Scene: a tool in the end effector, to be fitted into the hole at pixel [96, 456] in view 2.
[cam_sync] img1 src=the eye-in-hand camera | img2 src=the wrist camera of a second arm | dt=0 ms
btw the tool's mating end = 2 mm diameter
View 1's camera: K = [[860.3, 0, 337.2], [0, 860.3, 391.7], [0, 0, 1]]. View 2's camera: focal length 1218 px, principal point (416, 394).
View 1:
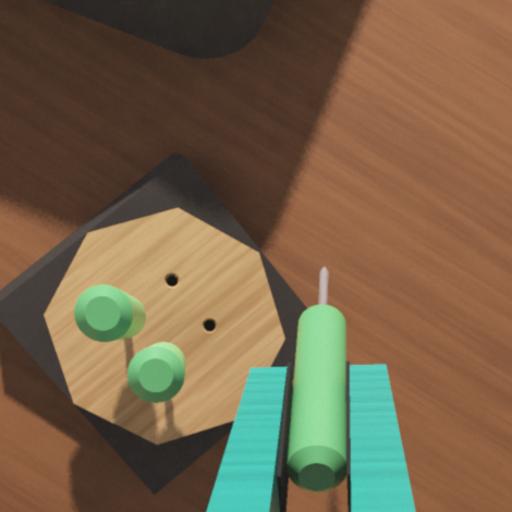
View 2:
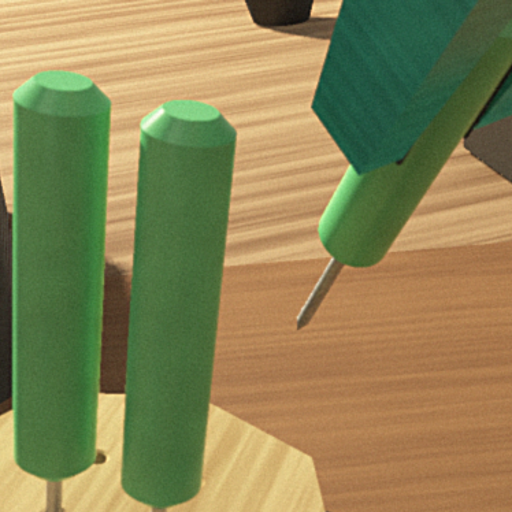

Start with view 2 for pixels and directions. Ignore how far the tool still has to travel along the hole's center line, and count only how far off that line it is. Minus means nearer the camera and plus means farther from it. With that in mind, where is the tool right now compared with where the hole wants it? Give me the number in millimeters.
+22.4 mm
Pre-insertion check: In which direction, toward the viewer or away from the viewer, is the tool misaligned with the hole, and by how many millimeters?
Away from the viewer, 22.4 mm
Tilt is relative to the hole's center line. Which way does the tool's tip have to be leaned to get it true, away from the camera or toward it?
Toward
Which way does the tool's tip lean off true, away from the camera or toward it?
Away
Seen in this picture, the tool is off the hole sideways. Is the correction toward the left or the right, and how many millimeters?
Toward the left, 26.8 mm
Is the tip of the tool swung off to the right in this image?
No.
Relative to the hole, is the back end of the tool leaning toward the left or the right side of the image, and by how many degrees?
Toward the right side, 10 degrees
